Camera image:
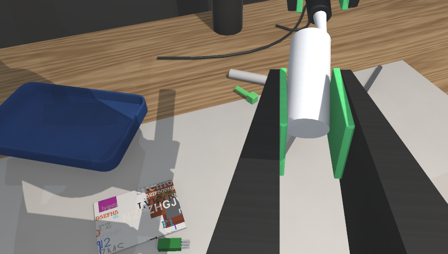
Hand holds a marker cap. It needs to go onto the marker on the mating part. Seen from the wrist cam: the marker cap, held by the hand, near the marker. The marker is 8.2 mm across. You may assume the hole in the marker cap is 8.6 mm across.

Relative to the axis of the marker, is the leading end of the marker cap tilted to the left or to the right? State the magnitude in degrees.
6 degrees right
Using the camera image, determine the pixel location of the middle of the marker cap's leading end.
(310, 40)
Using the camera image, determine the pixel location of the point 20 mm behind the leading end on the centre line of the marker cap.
(307, 96)
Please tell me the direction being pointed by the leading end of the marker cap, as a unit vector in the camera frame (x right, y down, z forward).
[0.15, -0.89, 0.42]
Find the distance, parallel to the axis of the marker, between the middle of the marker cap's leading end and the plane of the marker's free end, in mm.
0.8 mm
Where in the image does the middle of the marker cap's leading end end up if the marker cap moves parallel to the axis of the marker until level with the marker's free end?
(310, 38)
